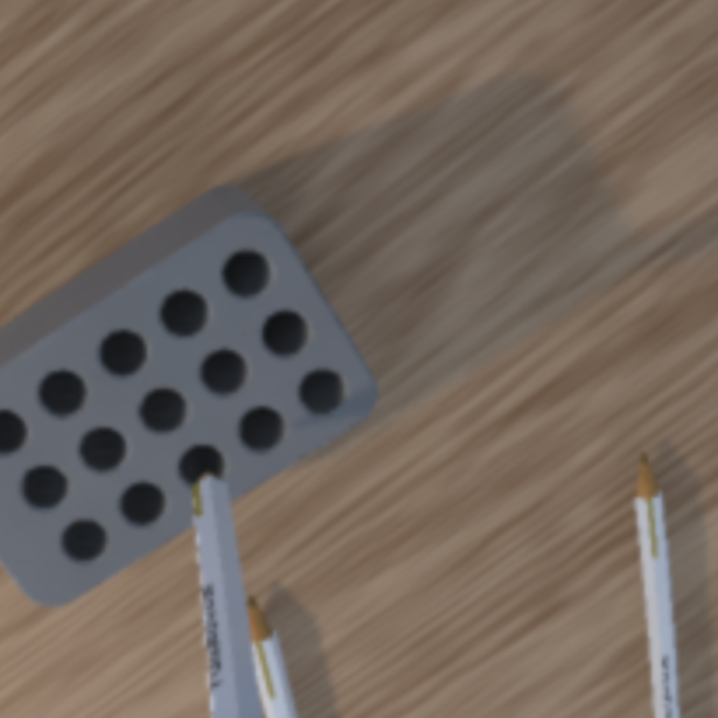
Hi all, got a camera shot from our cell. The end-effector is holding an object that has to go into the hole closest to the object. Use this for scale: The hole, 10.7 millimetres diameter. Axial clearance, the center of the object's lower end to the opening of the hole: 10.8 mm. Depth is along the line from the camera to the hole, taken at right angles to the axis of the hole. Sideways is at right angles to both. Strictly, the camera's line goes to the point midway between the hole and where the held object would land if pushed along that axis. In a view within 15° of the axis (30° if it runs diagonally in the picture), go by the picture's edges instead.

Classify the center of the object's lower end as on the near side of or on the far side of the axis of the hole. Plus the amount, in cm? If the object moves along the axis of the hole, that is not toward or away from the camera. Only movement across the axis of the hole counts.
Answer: Near side, 0.2 cm
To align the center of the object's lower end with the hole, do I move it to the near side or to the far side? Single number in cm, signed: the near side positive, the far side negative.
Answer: -0.2
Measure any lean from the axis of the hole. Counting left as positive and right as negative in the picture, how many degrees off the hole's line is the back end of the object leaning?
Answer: 4.1°
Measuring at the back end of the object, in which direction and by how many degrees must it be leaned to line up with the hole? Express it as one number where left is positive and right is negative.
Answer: -4.1°
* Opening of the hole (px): [202, 467]
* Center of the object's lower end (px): [207, 473]
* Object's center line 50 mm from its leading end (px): [218, 565]
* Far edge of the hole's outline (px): [209, 487]
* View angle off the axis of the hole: 21.3°
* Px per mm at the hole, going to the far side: 4.1
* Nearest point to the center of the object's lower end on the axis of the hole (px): [208, 484]
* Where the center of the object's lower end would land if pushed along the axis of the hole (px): [201, 457]
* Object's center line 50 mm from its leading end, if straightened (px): [239, 566]
